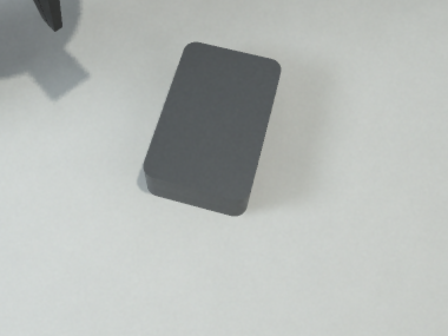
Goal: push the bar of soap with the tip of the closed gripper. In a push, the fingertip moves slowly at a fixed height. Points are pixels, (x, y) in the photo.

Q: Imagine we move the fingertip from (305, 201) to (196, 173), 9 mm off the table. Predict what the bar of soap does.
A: It slides, and turns clockwise by about 35° (seen from above).
